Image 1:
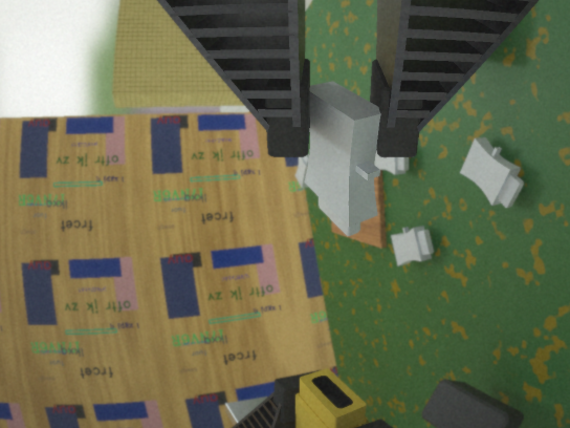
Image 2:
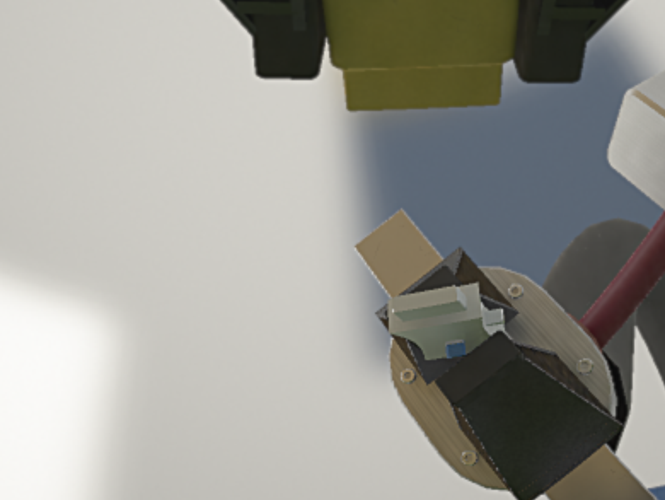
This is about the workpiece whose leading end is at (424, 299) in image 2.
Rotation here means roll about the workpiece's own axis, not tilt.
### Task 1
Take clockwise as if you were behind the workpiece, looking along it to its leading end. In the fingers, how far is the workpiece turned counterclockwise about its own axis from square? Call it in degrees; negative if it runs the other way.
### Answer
31

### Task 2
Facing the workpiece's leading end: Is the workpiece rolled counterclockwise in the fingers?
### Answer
No

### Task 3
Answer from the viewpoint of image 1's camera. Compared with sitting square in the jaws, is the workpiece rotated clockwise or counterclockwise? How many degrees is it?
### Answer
Counterclockwise, 31°

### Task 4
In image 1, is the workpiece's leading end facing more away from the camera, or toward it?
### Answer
Away

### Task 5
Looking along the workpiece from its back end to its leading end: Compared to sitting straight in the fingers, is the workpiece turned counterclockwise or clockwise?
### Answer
Counterclockwise
